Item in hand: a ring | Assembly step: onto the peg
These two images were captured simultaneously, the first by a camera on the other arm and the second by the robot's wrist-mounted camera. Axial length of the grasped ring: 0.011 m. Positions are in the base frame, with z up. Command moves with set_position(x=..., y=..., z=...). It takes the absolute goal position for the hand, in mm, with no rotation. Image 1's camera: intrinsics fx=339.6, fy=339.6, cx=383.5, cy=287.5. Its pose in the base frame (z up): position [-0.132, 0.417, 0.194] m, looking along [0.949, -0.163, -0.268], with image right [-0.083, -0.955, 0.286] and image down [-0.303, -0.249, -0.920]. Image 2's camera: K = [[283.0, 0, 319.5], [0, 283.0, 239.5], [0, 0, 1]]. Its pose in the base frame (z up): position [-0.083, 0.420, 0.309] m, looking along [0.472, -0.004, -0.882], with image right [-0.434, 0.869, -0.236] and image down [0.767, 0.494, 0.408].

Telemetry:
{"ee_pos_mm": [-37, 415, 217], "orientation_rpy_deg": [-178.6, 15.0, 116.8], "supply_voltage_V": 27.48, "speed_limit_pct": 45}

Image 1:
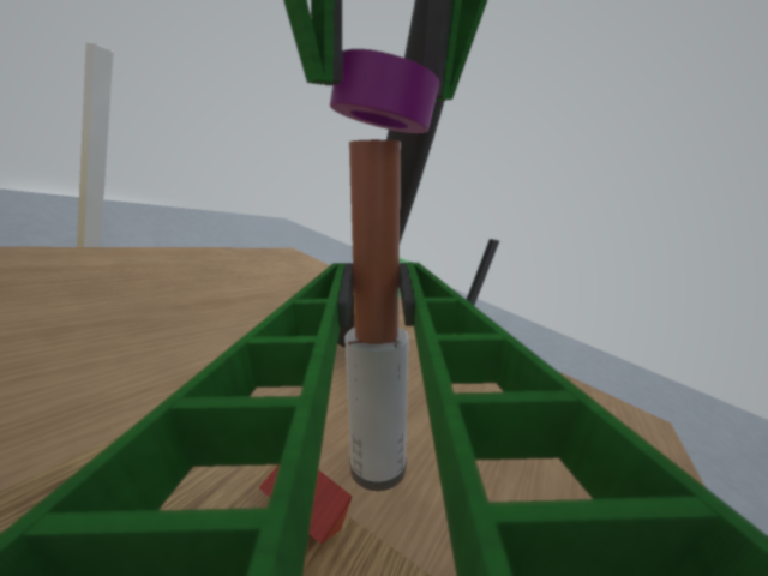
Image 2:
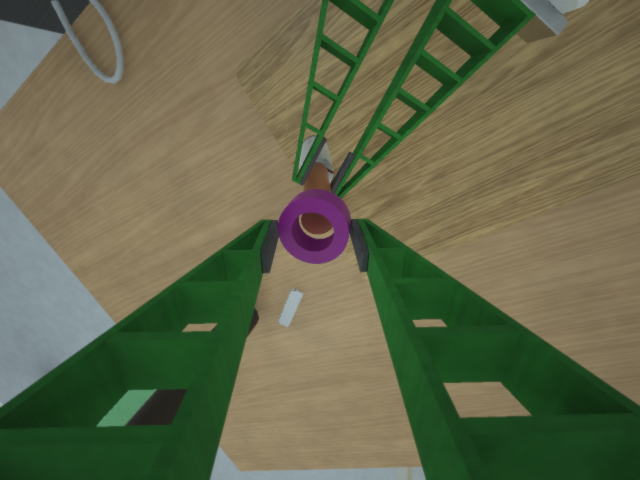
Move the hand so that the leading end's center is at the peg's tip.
set_position(x=-35, y=415, z=212)

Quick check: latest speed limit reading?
45%
